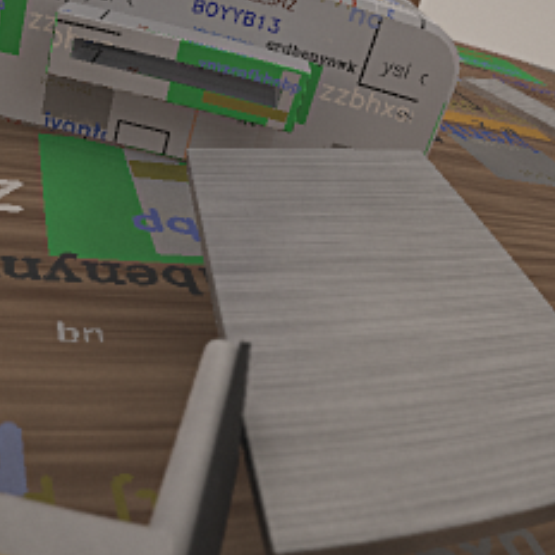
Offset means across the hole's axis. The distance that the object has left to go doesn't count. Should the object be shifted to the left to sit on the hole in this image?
Yes
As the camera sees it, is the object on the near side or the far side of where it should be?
the far side
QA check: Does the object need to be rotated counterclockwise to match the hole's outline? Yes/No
No
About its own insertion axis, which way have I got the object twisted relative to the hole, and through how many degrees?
Counterclockwise, through 11 degrees.
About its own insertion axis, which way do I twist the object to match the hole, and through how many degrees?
Clockwise, through 11 degrees.
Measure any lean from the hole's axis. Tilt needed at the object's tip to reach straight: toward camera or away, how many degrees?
Away, 2°
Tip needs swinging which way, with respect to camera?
Away from the camera.
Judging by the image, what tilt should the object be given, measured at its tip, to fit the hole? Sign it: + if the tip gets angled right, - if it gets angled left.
9°
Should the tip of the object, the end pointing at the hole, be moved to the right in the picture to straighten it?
Yes
